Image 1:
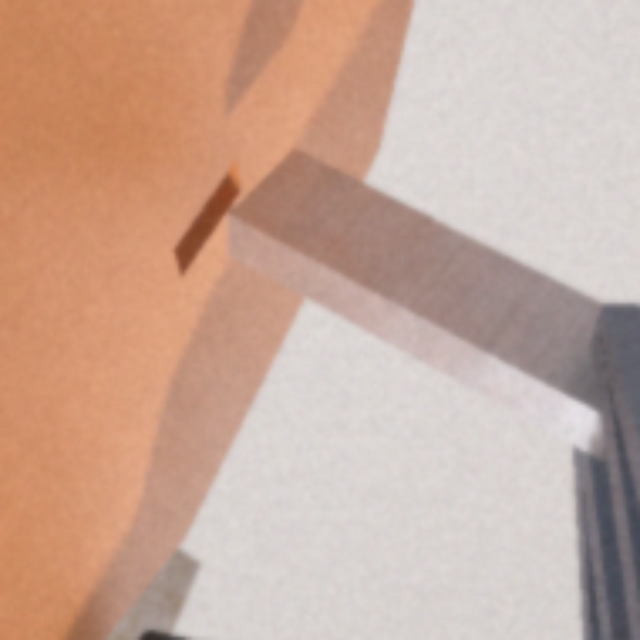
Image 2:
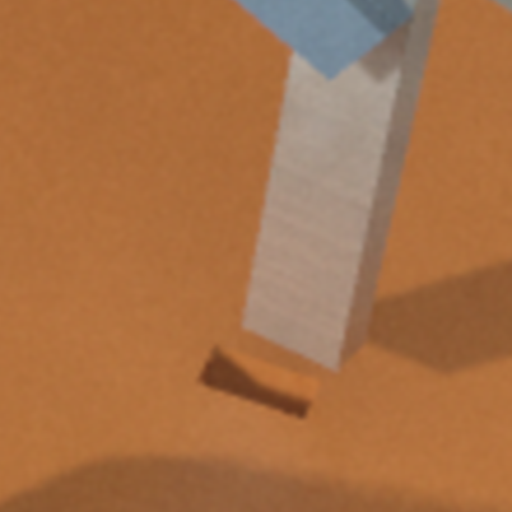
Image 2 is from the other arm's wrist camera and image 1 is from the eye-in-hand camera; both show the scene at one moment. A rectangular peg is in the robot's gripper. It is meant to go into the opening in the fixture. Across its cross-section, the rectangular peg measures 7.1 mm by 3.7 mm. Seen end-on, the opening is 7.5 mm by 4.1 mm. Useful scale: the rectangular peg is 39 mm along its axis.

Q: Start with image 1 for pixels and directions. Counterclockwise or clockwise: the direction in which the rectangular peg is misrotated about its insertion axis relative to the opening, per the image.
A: clockwise

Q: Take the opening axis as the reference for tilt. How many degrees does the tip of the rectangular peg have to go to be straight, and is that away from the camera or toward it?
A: 5°, toward the camera

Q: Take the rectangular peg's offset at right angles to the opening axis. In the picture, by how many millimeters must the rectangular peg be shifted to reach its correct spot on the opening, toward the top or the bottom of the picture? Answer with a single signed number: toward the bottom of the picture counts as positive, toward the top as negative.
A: +2.5 mm

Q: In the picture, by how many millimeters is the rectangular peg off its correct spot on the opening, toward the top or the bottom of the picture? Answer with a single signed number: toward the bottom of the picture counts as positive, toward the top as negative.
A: -2.5 mm

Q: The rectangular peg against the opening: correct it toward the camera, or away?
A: away

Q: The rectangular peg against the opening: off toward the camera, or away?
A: toward the camera

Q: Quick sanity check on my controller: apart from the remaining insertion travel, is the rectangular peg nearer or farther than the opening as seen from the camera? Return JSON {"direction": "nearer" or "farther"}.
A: {"direction": "nearer"}
